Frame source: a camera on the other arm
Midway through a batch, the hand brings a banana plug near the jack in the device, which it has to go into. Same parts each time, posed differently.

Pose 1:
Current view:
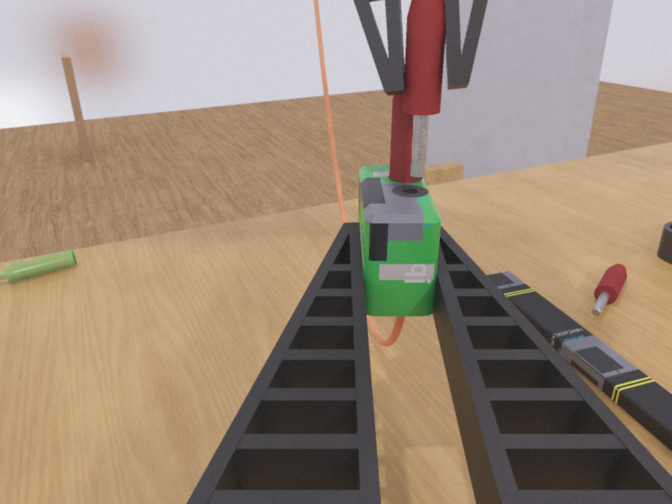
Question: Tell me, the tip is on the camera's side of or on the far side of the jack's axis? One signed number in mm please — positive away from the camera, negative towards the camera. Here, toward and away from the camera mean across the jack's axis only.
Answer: -1

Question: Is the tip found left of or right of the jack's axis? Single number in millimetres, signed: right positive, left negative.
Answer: 2
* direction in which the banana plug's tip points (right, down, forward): [0.01, 0.90, 0.43]

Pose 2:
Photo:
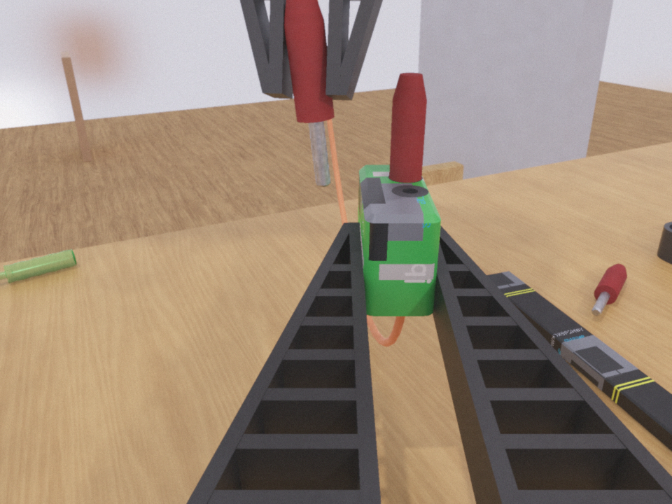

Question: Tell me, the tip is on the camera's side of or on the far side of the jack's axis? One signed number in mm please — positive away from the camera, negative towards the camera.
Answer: -7

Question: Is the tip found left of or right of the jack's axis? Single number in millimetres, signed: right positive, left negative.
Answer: -24
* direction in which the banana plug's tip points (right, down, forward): [0.10, 0.90, 0.42]

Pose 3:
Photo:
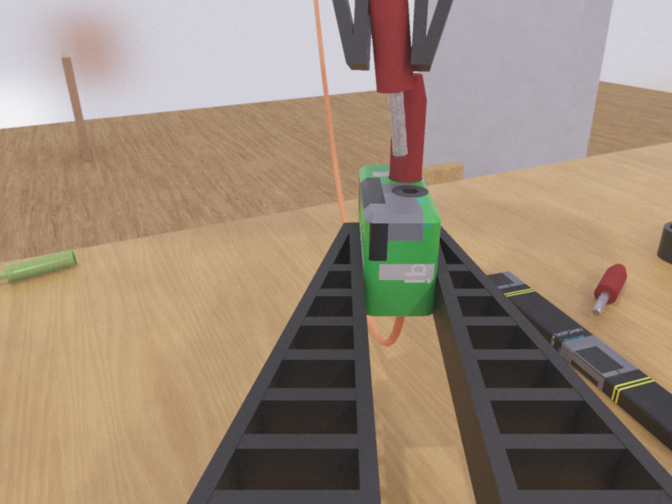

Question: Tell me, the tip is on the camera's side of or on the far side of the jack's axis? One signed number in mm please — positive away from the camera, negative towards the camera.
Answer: 0

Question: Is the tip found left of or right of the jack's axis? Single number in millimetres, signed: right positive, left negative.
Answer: -3
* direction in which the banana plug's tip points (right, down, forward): [0.12, 0.90, 0.42]

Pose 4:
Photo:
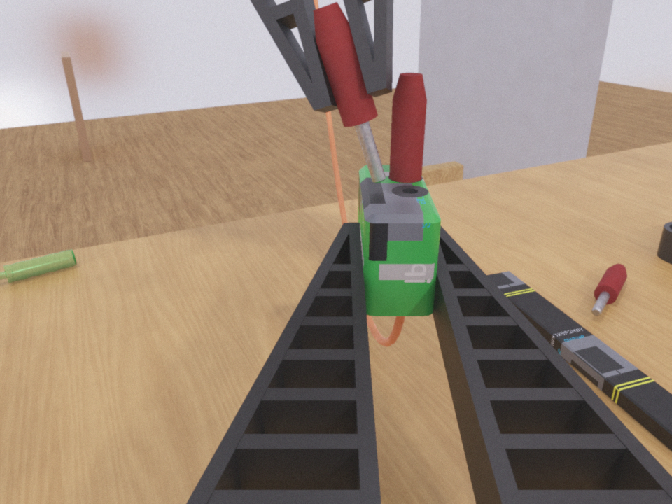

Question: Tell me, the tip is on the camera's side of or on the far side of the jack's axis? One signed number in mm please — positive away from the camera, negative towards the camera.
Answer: 1

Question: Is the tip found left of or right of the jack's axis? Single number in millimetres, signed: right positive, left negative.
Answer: -9
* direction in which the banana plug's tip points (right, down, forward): [0.31, 0.87, 0.39]

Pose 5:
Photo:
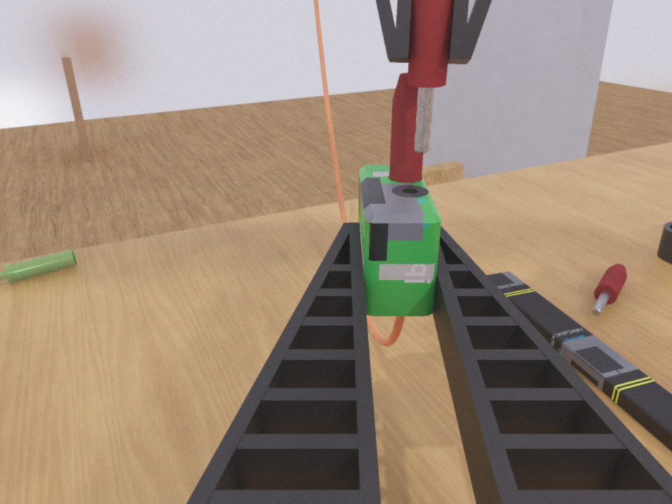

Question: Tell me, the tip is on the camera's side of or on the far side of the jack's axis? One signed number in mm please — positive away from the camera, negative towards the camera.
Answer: -2

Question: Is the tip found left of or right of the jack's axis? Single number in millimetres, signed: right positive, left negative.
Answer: 2
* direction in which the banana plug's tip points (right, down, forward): [0.01, 0.87, 0.49]

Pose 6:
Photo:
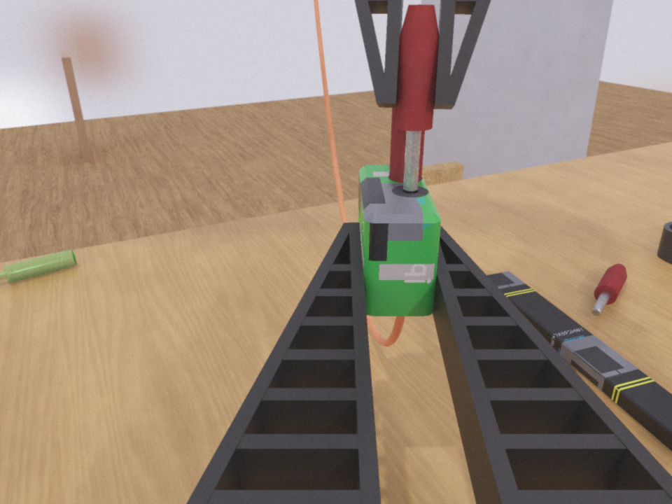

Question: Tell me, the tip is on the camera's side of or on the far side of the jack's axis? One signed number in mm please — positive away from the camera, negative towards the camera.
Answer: 0

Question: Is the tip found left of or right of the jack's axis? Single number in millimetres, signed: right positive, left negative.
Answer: 0
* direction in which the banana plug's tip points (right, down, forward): [0.00, 0.90, 0.43]
